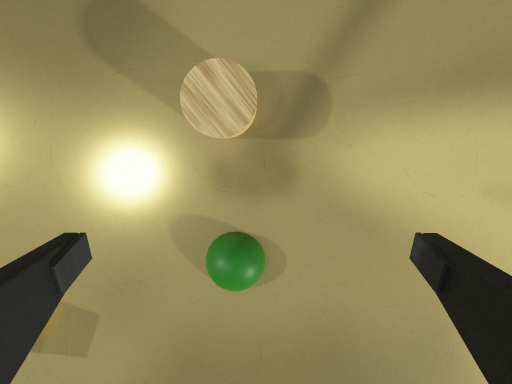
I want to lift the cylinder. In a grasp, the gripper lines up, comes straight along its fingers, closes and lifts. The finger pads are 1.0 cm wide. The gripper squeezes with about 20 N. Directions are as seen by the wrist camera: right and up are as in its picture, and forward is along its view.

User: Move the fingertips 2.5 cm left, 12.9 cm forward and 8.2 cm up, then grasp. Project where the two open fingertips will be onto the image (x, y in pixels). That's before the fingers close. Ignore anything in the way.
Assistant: (147, 103) and (291, 104)

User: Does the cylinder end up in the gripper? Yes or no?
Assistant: Yes

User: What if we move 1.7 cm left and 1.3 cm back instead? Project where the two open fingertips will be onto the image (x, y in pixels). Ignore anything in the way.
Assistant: (6, 252) and (376, 253)

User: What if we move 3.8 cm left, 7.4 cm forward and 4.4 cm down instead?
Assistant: (92, 300) and (280, 300)

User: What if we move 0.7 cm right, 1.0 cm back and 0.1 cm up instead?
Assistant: (95, 246) and (452, 246)

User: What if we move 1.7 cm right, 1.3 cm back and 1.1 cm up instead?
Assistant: (125, 214) and (494, 215)
